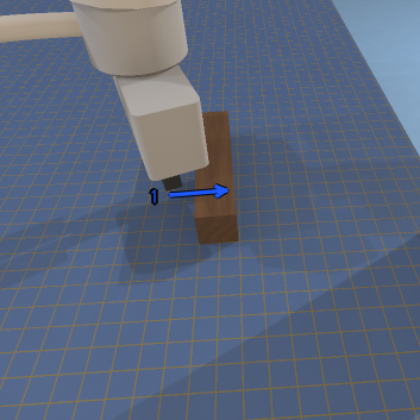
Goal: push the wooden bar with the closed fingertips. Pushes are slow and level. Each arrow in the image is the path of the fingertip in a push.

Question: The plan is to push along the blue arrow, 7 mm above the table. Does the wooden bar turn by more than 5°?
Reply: Yes
